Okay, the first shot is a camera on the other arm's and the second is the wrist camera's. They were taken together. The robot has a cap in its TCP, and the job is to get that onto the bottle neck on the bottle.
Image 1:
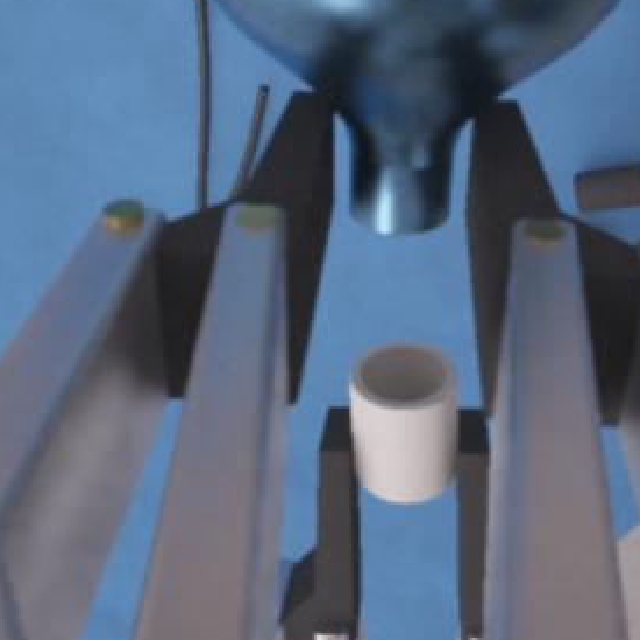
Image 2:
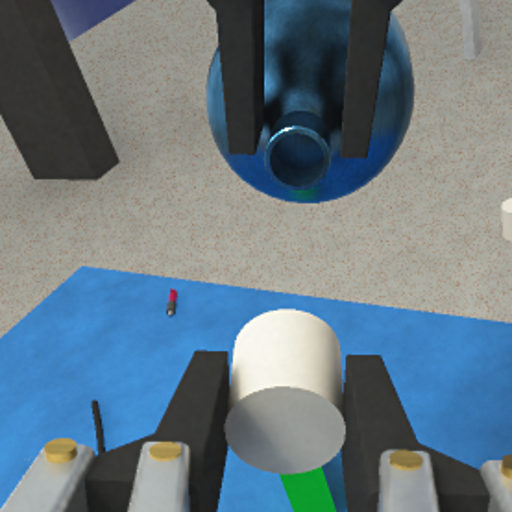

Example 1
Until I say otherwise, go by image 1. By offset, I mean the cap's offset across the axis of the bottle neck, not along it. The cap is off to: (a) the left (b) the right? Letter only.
b
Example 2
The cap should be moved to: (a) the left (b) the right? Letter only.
a
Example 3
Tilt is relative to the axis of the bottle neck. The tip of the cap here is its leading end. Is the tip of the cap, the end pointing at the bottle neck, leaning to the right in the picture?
No
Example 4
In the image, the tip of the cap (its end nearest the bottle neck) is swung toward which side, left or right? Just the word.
left
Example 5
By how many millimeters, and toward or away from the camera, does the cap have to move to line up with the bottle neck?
22.4 mm toward the camera.
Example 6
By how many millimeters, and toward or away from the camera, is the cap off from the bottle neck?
22.4 mm away from the camera.
